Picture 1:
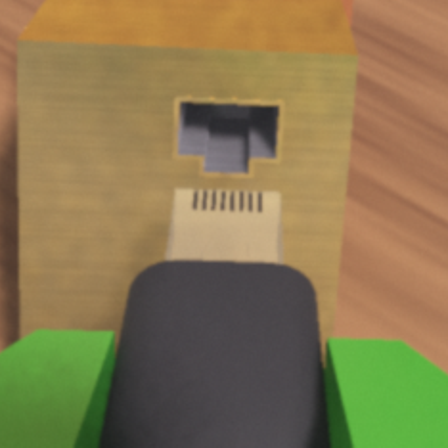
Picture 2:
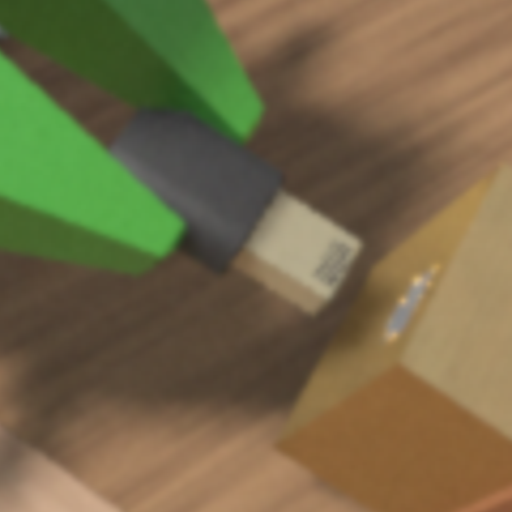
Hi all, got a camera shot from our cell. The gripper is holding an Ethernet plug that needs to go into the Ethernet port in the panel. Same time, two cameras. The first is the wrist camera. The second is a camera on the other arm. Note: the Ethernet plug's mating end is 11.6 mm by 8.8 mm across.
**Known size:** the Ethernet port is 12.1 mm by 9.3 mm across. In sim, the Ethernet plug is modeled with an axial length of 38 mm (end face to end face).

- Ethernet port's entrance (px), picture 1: (228, 130)
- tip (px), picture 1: (226, 214)
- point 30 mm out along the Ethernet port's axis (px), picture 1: (219, 285)
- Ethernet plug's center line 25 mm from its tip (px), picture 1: (218, 395)
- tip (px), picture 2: (338, 279)
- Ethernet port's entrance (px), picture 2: (408, 305)
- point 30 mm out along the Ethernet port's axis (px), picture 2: (245, 191)
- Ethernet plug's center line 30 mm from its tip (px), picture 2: (168, 171)
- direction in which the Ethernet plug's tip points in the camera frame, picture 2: [0.81, 0.54, 0.23]
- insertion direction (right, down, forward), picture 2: [0.77, 0.57, 0.29]
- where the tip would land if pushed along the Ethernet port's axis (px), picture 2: (393, 317)
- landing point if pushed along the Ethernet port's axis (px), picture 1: (229, 167)

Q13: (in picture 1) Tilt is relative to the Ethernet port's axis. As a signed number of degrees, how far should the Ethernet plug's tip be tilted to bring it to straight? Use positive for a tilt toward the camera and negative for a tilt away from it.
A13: -4°

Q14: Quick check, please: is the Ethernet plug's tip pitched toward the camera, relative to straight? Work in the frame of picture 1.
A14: Yes

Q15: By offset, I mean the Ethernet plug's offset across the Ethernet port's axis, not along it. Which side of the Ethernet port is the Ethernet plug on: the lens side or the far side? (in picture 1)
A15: the far side

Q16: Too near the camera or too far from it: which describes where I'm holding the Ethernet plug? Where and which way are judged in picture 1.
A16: Too far from it.

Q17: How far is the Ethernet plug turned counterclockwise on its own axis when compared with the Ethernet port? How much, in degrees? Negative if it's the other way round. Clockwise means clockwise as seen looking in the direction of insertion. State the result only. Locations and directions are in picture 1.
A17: 0

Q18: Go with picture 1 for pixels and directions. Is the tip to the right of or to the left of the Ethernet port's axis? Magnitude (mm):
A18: right, 0.4 mm

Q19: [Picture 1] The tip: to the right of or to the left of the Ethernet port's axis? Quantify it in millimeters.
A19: right, 0.4 mm
